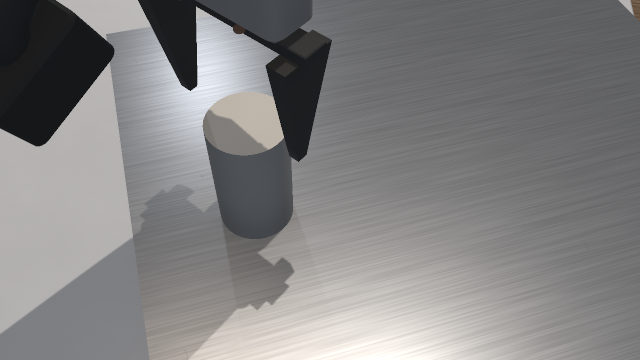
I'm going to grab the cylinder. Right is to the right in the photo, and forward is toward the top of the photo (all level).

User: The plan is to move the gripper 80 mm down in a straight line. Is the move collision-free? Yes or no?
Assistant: No
